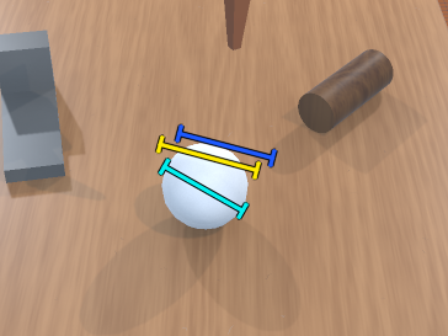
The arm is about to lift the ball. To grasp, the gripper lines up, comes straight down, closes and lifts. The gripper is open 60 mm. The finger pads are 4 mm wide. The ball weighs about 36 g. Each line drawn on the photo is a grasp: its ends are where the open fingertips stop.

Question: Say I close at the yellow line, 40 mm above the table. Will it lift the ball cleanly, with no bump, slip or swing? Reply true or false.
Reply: false
